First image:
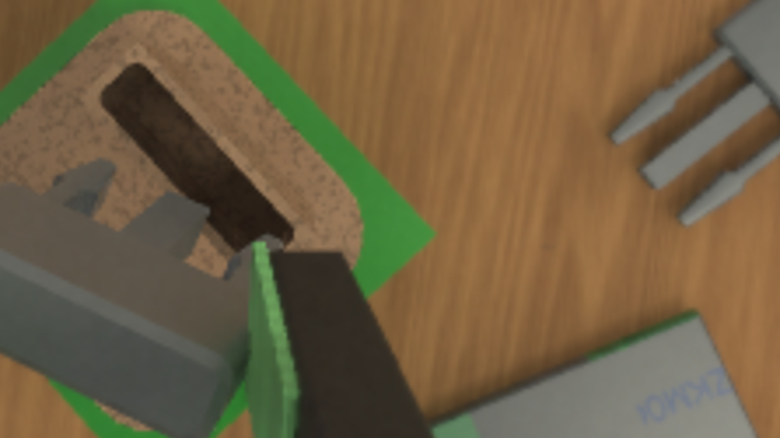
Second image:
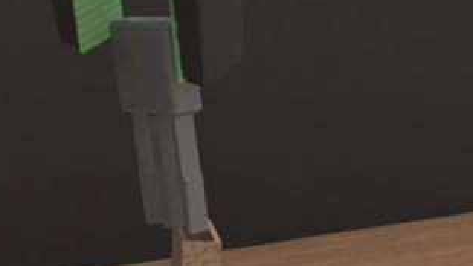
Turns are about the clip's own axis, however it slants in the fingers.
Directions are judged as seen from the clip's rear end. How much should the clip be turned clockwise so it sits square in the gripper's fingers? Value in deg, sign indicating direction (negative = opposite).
-21.6
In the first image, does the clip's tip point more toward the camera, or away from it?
away
